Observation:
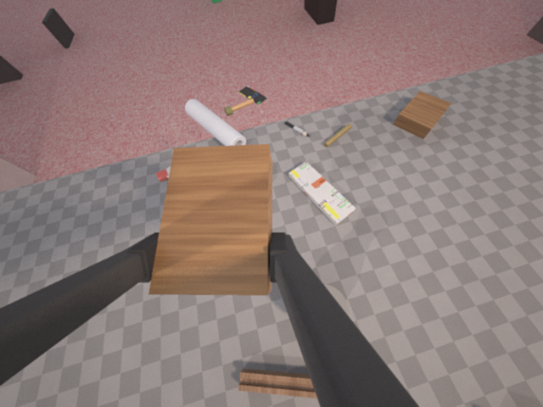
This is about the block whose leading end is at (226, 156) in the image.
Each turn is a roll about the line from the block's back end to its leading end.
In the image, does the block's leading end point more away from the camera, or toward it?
Away
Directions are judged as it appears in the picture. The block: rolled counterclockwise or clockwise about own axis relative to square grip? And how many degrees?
4° counterclockwise
